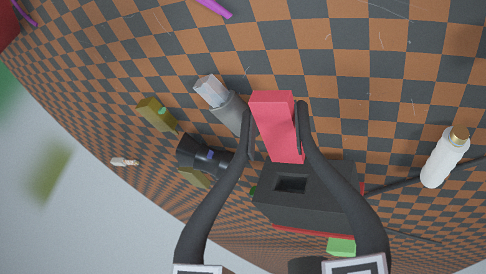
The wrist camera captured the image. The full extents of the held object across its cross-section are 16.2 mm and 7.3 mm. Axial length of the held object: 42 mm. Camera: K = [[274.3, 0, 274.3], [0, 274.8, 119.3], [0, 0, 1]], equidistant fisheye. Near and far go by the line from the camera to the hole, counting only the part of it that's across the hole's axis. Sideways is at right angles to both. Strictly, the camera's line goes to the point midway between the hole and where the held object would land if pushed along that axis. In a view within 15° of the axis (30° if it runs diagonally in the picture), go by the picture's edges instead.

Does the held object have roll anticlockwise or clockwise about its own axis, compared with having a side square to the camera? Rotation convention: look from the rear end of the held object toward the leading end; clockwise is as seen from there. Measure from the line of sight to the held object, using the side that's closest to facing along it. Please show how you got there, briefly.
Across its leading end, its midline runs from [273, 156] to [304, 158]
Square to the camera, that would run from [273, 162] to [304, 152]
So it's rolled about 26° clockwise
=> clockwise

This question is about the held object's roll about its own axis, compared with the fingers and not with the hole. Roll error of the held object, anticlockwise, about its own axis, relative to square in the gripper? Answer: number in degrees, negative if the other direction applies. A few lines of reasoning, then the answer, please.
Across its leading end, its midline runs from [273, 156] to [304, 158]
Square in the fingers, that would run from [273, 159] to [304, 155]
So it's rolled about 14° clockwise
=> -14

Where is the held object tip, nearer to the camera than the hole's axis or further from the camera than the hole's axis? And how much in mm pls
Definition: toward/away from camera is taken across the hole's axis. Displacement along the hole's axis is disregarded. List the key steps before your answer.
Leading end at [289, 157], hole at [290, 182]
Gap along the axis ≈ 28.5 mm
Pushed straight in, it lands at [303, 182]
Its miss has a component of 6.9 px nearer to the camera
Scale that way ≈ 1.43 px/mm
Offset = 6.9 / 1.43 = 4.8 mm
=> 4.8 mm nearer

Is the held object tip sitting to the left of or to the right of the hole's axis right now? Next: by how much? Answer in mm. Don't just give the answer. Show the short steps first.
Leading end at [289, 157], hole at [290, 182]
Gap along the axis ≈ 28.5 mm
Pushed straight in, it lands at [303, 182]
Its miss has a component of 11.4 px to the right
Scale that way ≈ 1.69 px/mm
Offset = 11.4 / 1.69 = 6.7 mm
=> 6.7 mm right

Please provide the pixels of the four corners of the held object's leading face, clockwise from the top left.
[275, 150], [305, 152], [303, 164], [272, 162]

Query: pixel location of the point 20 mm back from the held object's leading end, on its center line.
[281, 132]

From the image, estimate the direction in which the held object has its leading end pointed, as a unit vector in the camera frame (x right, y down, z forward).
[0.22, 0.66, 0.71]

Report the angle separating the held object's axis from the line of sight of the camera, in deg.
36

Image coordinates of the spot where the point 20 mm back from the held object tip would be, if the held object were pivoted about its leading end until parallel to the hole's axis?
[275, 133]
